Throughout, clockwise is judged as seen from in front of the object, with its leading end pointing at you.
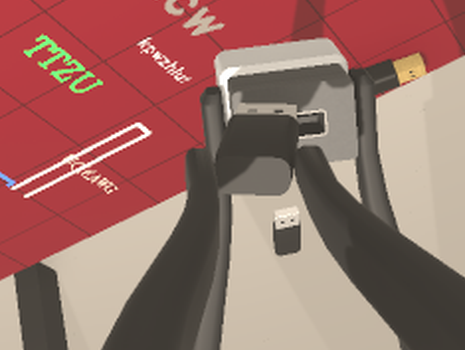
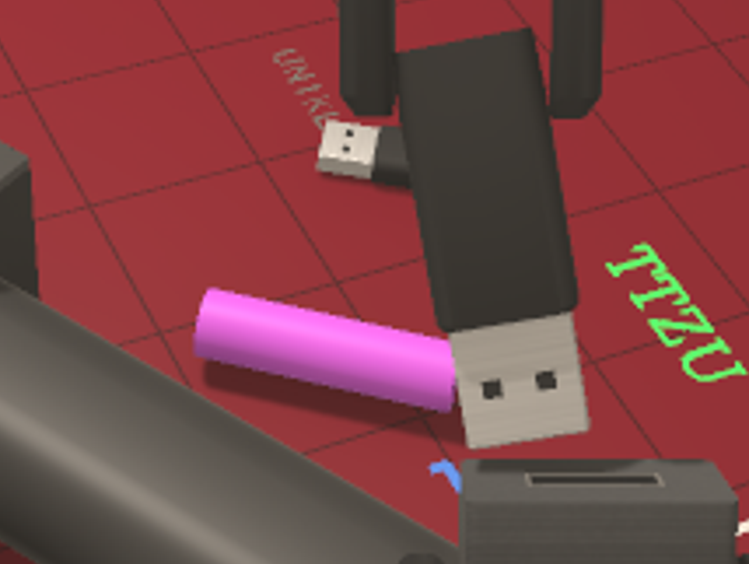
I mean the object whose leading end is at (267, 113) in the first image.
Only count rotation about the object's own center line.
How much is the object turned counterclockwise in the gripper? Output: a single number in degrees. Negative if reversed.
0
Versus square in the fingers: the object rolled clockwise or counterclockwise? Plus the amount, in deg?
0 degrees
